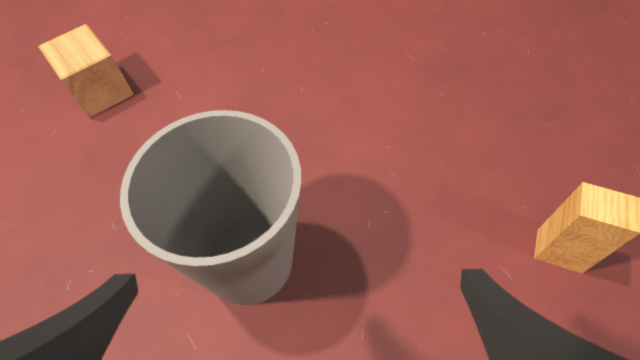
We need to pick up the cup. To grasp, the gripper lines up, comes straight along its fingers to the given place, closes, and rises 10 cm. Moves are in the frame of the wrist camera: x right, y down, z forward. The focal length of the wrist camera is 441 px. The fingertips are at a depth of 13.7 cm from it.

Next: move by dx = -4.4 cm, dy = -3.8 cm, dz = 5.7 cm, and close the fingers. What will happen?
The fingers miss it, and close on air.
